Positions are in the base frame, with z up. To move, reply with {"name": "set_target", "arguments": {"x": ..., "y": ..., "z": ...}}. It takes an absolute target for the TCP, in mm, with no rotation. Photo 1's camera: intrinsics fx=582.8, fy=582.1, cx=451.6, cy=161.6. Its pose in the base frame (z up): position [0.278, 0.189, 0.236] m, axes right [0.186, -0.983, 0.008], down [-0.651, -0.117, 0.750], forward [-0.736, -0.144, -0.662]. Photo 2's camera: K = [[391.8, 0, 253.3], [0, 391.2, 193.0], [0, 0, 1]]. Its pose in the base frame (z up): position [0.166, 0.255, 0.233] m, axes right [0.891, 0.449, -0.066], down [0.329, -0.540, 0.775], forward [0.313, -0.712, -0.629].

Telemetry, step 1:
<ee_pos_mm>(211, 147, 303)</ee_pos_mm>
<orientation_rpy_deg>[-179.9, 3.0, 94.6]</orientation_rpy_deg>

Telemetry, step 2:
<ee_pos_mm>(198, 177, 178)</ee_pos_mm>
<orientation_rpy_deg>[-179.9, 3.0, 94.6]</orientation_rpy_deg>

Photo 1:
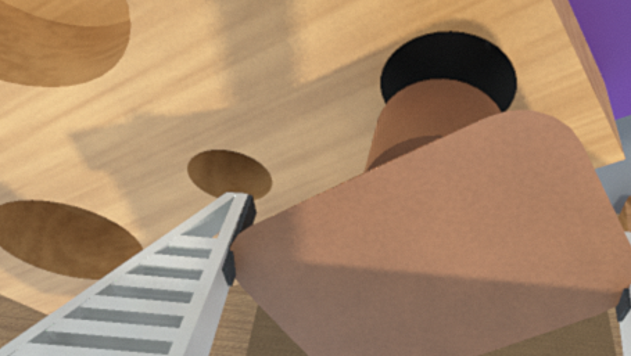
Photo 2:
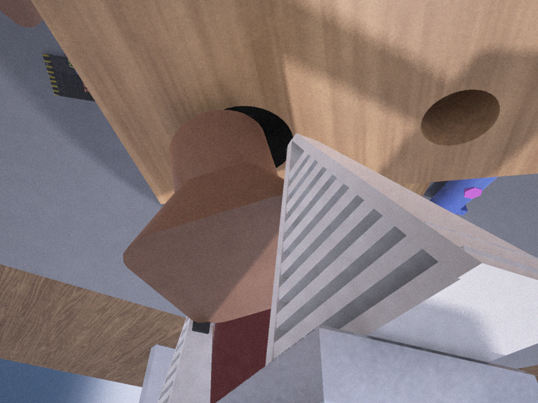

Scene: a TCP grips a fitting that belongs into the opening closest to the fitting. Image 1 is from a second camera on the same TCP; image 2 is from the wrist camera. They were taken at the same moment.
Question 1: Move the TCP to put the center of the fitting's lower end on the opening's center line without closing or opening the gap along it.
{"name": "set_target", "arguments": {"x": 207, "y": 177, "z": 178}}
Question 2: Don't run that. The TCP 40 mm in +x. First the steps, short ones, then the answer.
Now at (198, 177, 178)
Move by (40, 0, 0)
x: 198 + 40 = 238
y: 177 + 0 = 177
z: 178 + 0 = 178
=> {"name": "set_target", "arguments": {"x": 238, "y": 177, "z": 178}}
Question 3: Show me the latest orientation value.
[-179.9, 3.0, 94.6]
